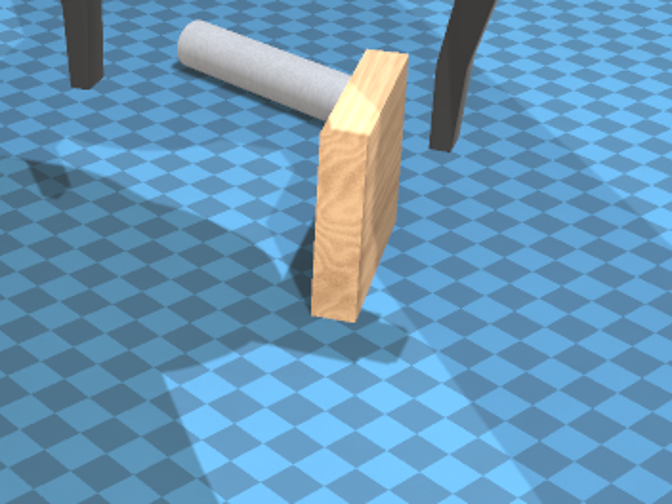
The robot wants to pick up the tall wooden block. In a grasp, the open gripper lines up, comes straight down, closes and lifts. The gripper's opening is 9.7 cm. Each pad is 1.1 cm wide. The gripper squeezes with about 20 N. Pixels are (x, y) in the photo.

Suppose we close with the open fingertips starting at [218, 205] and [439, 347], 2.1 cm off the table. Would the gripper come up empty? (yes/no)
yes
